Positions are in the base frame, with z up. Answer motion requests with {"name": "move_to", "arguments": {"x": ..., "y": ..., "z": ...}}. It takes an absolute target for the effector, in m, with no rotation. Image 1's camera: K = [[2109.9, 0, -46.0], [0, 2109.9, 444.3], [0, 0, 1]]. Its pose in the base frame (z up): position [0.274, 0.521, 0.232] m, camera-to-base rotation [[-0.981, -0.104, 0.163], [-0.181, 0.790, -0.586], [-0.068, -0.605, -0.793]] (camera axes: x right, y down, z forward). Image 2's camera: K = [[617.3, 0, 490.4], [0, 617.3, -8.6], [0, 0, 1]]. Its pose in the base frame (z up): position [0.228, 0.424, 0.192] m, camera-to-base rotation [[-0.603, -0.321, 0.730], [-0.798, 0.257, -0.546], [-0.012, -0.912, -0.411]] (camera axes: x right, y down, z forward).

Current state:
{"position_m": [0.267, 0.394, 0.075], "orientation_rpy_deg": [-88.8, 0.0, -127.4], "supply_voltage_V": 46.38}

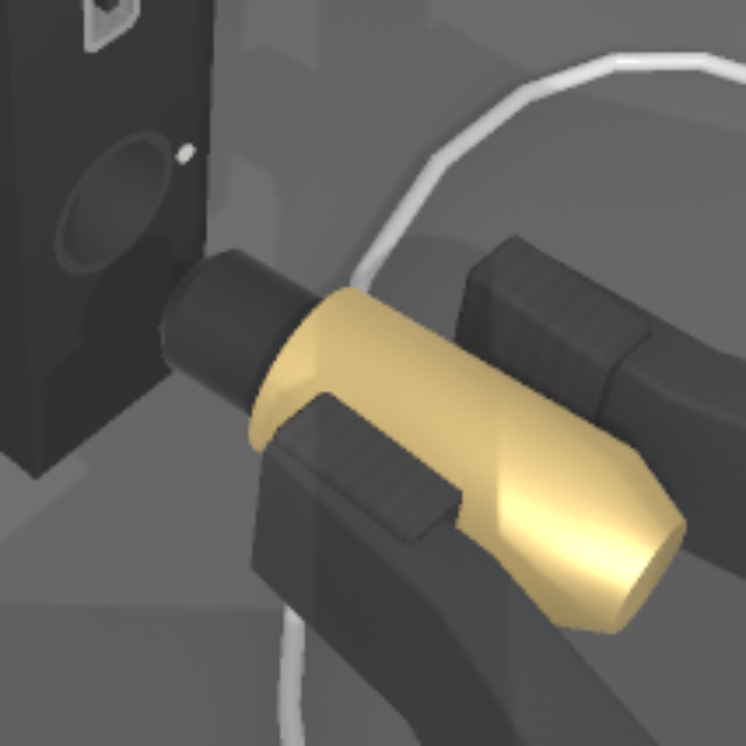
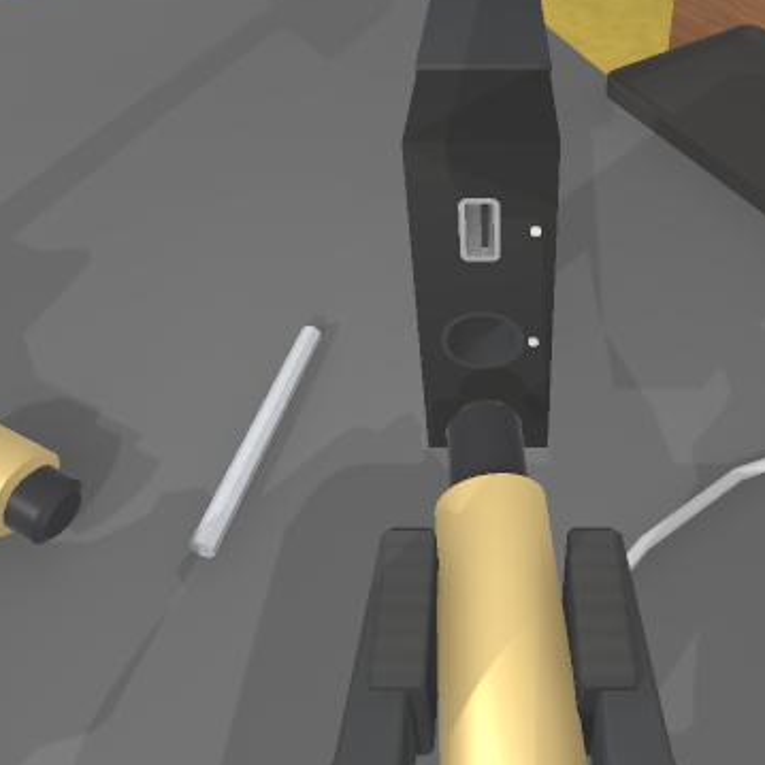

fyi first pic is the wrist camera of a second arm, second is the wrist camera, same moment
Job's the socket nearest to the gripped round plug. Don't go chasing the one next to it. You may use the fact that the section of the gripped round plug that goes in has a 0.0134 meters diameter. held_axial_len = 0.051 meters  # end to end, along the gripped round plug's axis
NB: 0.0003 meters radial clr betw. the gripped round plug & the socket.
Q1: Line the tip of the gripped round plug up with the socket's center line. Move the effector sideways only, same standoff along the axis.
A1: {"name": "move_to", "arguments": {"x": 0.267, "y": 0.394, "z": 0.081}}
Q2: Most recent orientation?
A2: [-88.8, 0.0, -127.4]
